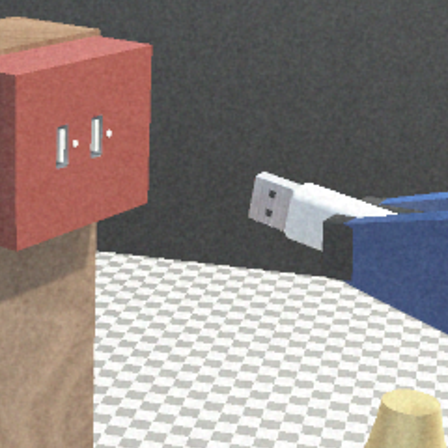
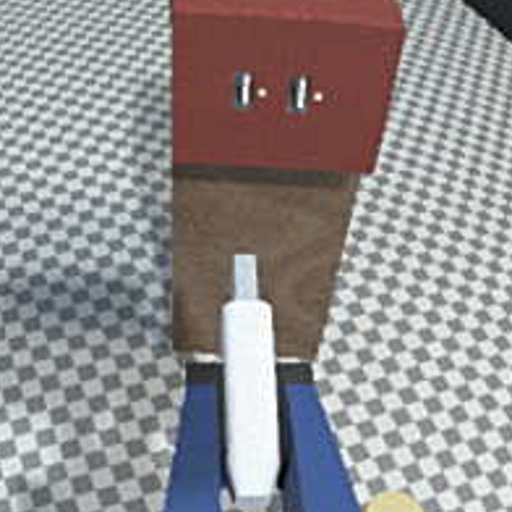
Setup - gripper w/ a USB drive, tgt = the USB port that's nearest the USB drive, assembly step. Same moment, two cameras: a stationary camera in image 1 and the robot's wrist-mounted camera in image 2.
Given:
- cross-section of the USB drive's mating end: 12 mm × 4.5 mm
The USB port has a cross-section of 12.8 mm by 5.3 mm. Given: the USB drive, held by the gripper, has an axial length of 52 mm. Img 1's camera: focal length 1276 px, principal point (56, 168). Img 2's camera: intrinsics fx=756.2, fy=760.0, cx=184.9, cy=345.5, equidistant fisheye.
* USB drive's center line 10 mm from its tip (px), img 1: (289, 206)

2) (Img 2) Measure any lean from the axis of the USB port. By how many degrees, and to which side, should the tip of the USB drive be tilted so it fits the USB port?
3° to the right
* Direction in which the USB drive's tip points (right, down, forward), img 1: [-0.78, -0.31, 0.54]
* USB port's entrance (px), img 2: (242, 91)
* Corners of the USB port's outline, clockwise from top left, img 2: (234, 71), (253, 72), (250, 110), (231, 109)
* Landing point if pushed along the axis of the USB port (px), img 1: (63, 148)
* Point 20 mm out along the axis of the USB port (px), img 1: (115, 159)

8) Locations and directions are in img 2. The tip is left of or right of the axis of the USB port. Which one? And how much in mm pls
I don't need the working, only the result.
0 mm
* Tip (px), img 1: (255, 194)
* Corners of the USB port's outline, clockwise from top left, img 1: (56, 127), (68, 123), (68, 165), (56, 169)

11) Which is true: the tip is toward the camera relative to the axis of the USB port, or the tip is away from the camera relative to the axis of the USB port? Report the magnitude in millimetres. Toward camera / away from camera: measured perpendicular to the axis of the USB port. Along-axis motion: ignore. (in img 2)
1 mm away
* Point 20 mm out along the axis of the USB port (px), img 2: (242, 134)
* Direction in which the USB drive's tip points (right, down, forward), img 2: [0.00, -0.88, 0.47]
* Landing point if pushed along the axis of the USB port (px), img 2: (243, 93)

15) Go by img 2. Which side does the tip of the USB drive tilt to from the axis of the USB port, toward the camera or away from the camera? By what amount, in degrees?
8° toward

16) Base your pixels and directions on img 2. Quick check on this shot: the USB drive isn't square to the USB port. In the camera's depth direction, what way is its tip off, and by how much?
Toward the camera, 8°

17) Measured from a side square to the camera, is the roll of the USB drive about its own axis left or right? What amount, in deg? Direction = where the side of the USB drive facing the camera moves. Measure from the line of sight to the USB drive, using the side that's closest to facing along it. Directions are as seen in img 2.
5° right
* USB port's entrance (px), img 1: (62, 146)
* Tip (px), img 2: (242, 269)
